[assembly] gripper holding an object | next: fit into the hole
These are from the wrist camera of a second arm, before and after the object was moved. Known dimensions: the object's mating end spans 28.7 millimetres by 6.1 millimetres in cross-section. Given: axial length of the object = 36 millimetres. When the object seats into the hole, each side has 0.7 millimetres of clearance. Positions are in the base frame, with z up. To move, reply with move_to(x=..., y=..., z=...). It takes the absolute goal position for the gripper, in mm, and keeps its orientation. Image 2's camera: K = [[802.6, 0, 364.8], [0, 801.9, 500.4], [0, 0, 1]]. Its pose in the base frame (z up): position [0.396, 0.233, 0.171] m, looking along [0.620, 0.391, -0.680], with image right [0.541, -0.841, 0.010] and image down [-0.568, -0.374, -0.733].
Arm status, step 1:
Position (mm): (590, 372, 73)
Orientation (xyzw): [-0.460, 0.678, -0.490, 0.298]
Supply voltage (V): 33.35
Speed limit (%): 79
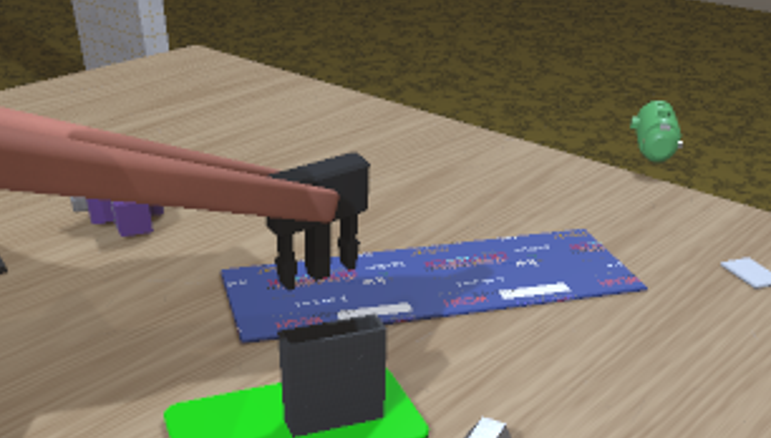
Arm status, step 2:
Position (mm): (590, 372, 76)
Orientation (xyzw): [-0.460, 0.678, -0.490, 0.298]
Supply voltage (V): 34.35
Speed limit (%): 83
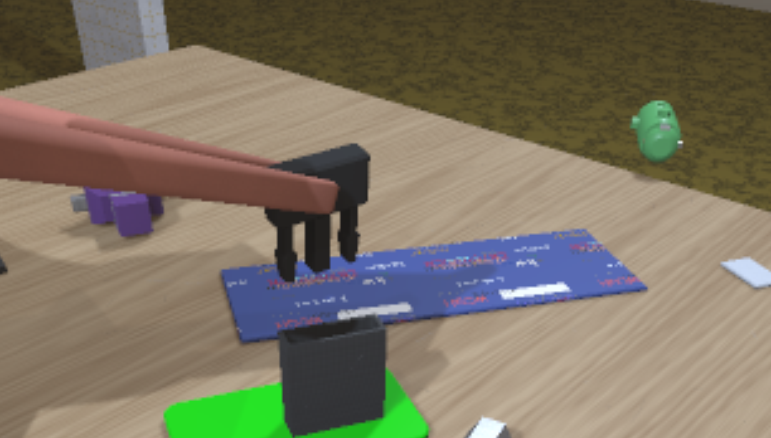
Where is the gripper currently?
(590, 372, 76)
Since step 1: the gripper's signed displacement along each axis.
(0, 0, 3)
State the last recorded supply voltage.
34.35 V
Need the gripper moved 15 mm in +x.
move_to(x=605, y=372, z=76)
